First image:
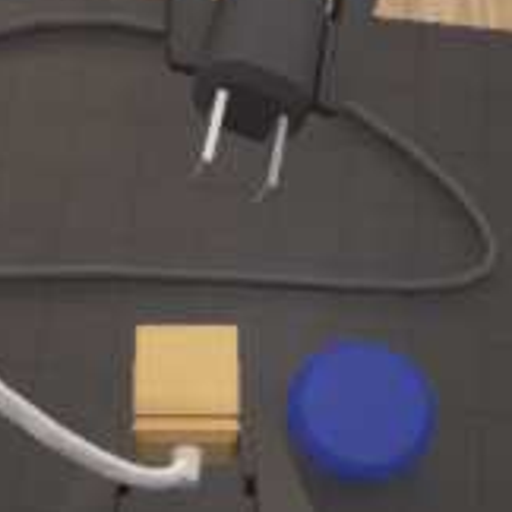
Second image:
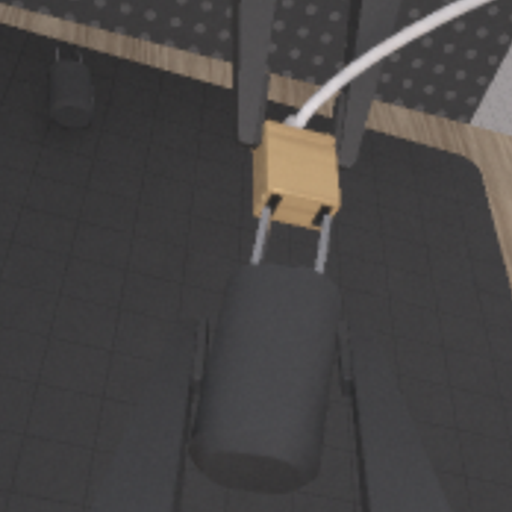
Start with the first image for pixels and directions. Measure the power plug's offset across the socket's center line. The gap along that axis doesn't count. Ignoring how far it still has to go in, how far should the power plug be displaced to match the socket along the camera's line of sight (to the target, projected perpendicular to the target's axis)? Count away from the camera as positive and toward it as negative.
+19.5 mm

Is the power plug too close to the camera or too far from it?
Too close

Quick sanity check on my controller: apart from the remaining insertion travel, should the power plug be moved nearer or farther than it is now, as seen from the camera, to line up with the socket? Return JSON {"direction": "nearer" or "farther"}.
{"direction": "farther"}

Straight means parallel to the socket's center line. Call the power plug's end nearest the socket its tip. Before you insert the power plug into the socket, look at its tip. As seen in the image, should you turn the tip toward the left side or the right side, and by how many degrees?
The right side, 10 degrees

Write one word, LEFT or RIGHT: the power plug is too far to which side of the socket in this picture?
RIGHT

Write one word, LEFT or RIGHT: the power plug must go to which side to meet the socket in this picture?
LEFT
